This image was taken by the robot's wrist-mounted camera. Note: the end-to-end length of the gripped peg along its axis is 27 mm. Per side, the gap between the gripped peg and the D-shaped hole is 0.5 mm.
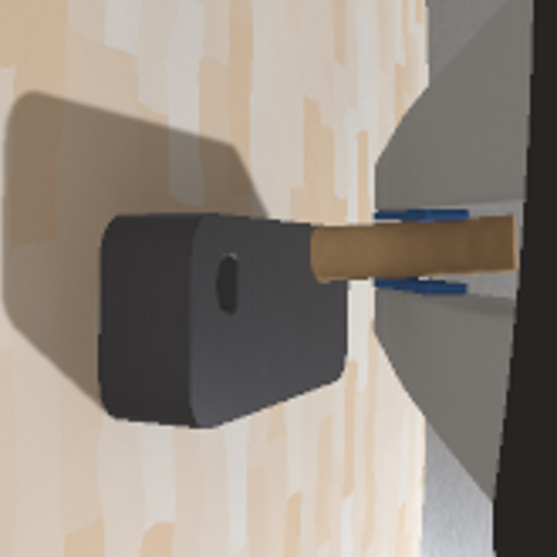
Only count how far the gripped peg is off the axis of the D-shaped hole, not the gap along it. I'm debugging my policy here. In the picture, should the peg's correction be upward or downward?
Downward
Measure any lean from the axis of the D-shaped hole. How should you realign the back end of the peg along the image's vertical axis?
Tilt it down
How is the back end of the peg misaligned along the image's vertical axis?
Tilted up
